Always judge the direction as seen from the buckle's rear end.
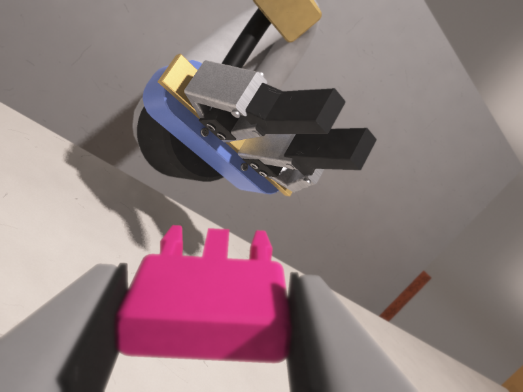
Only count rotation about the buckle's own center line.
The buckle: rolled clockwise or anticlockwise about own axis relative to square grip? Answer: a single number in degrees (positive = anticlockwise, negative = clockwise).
0
